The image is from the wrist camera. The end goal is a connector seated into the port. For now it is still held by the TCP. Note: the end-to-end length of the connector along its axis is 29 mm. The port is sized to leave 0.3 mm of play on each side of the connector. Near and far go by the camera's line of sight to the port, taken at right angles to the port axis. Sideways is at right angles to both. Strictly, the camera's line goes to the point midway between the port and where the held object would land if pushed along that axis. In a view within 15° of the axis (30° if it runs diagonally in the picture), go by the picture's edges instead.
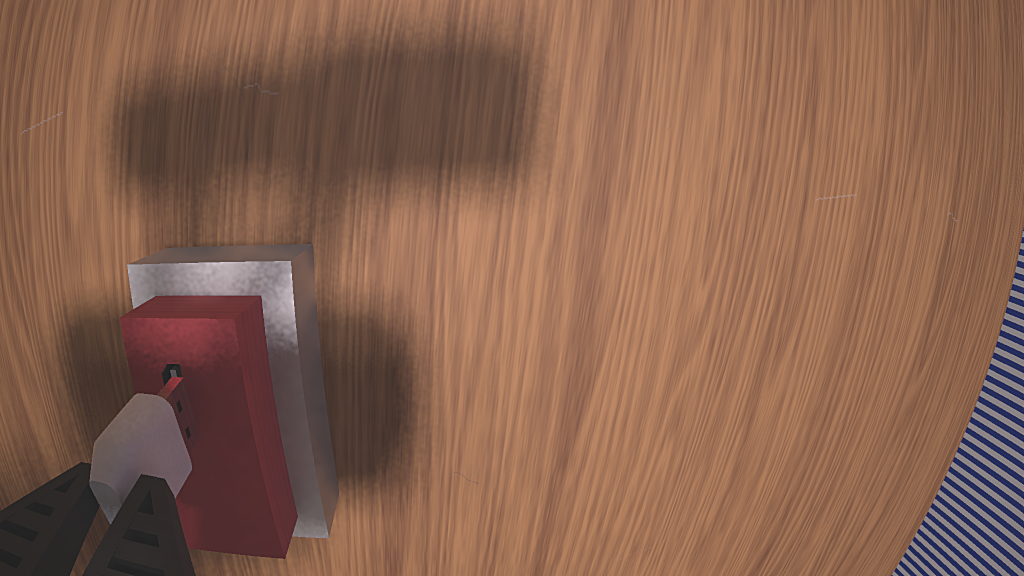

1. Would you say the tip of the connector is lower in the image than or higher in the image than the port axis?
Lower

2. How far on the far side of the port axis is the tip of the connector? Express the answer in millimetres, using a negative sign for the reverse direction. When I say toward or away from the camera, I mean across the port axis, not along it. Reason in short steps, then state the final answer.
Tip at (183, 406), port at (176, 396)
Gap along the axis ≈ 3.3 mm
Pushed straight in, it lands at (190, 398)
Its miss has a component of 8.1 px towards the camera
Scale that way ≈ 3.6 px/mm
Offset = 8.1 / 3.6 = 2.2 mm
Answer: -2.2

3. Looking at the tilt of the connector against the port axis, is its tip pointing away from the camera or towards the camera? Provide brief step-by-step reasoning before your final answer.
Tip at (183, 406)
20 mm back along its center line: (136, 471)
If it were straight, that would be at (137, 460)
The difference has a component of 9.2 px away from the camera
At about 3.64 px/mm, that's 9.2 / 3.64 = 2.5 mm
Its rear end leans asin(2.5 / 20) = 7° that way, so its tip points towards the camera
Answer: Towards

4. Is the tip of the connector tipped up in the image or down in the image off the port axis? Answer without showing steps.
Up

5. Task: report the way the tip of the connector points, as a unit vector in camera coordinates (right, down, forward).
[-0.08, -0.39, 0.92]

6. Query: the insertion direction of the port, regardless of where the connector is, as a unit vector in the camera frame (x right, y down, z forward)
[-0.14, -0.27, 0.95]

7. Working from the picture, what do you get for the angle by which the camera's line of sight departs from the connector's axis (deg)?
47°

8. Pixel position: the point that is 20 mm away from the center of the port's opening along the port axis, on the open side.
(131, 446)
